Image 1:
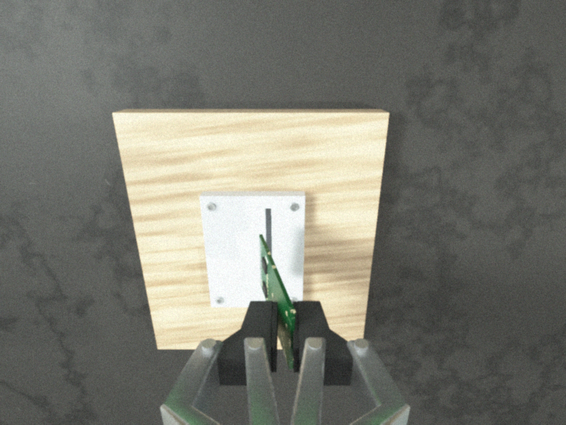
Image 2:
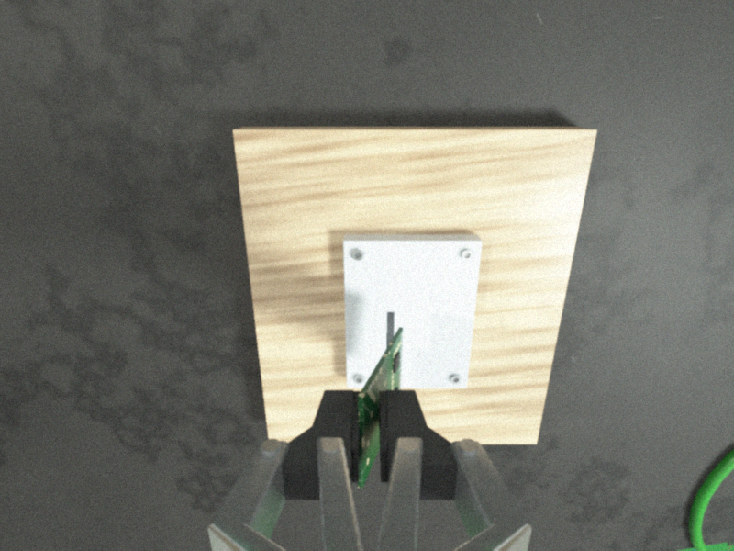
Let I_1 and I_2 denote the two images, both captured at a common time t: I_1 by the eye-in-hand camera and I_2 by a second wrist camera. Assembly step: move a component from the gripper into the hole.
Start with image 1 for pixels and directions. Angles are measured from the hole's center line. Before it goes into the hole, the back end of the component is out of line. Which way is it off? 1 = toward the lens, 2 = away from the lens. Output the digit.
2
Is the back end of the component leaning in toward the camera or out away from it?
away
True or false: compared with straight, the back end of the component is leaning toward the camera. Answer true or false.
false
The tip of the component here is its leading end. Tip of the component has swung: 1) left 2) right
1
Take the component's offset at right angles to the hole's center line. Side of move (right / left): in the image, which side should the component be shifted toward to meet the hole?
Right
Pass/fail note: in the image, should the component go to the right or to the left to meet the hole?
To the right
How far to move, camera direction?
3.8 mm toward the camera.
